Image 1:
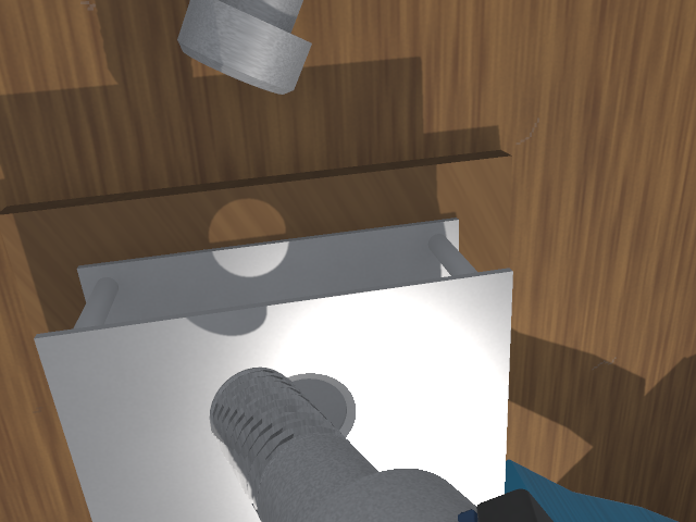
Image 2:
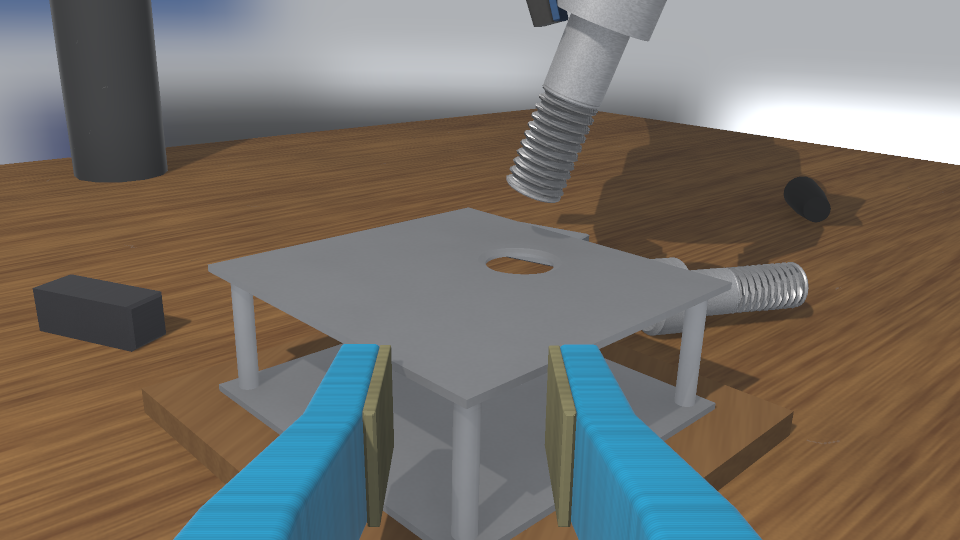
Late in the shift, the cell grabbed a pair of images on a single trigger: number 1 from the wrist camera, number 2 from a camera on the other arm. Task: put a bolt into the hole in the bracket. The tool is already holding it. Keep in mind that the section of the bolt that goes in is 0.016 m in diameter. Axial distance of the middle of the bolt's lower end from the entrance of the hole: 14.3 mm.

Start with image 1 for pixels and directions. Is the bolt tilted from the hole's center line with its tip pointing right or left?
left
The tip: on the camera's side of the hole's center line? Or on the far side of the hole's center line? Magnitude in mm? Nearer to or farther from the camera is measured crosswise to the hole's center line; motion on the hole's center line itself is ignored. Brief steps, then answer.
Image 1: tip at [253, 408], hole at [306, 416]
Image 2: tip at [532, 190], hole at [519, 260]
Let g be the gap along the axis, d the offset away from image 1's camera, and s the offset to the right in image 1
s ≈ -9.7 mm
In image 1 it looks -3.1 mm out along the axis: 0.61 g + 0.79 d + 0.05 s = -3.1
In image 2 it looks 18.8 mm out along the axis: 0.95 g - 0.23 d - 0.22 s = 18.8
Solving: g = 14.1 mm, d = -14.2 mm
So: 14.2 mm to the camera's side
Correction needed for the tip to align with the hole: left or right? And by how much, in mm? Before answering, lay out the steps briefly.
Tip at [253, 408], hole at [306, 416]
Gap along the axis ≈ 14.3 mm
Pushed straight in, it lands at [251, 364]
Its miss has a component of 48.8 px left
Scale that way ≈ 5.02 px/mm
Offset = 48.8 / 5.02 = 9.7 mm
So: 9.7 mm right
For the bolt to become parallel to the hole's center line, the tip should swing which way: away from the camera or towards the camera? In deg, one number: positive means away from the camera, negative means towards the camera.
-10
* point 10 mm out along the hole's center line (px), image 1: [311, 448]
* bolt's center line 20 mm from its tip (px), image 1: [293, 462]
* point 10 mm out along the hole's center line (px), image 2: [521, 222]
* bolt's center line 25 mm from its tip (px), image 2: [568, 102]
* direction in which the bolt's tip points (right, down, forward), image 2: [-0.34, 0.85, 0.40]
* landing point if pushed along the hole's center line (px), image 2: [530, 241]
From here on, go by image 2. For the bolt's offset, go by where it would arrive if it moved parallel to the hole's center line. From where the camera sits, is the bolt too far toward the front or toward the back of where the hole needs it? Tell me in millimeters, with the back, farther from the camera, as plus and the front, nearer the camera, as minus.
+16.9 mm
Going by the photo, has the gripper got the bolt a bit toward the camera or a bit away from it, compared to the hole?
A bit away from the camera, 16.9 mm.
